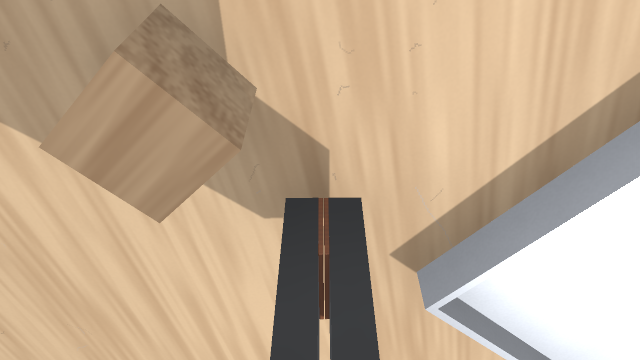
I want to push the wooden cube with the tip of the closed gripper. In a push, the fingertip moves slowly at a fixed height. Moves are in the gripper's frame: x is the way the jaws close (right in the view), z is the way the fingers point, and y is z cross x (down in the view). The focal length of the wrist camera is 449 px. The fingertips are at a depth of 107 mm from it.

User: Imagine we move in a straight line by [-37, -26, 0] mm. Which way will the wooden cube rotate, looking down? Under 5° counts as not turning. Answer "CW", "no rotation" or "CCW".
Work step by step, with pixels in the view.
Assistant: The push goes from [323, 231] to [144, 142].
In the view, it goes mostly left.
The center of mass is at [160, 114]. Projected to the push's height, it's at [163, 109].
The push's line passes below the center of mass.
Pushing left, below the center of mass, turns it clockwise.
Answer: CW
